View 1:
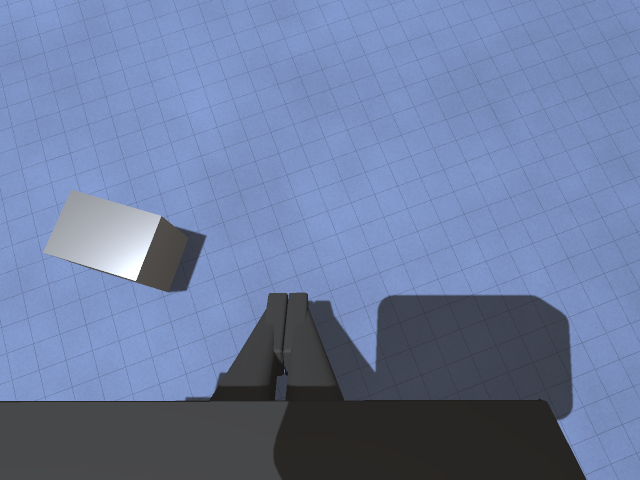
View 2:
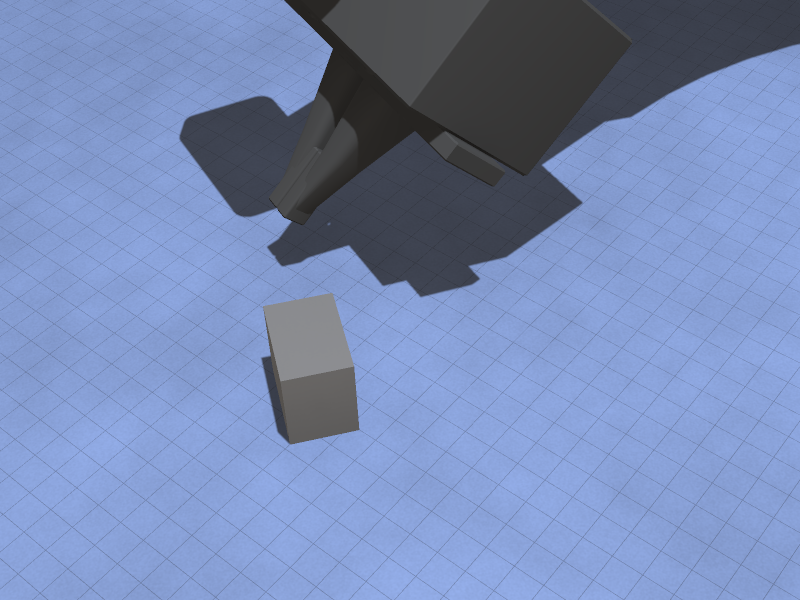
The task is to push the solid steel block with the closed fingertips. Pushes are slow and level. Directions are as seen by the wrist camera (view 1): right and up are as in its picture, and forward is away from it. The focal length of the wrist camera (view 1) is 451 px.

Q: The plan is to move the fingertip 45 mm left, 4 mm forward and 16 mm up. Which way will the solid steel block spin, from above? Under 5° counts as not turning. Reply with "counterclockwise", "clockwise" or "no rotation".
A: no rotation

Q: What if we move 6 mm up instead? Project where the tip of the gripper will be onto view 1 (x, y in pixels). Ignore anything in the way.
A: (288, 284)

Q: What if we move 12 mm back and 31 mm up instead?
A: (285, 194)

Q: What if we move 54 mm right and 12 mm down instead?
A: (472, 344)

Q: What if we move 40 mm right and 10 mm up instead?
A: (425, 270)
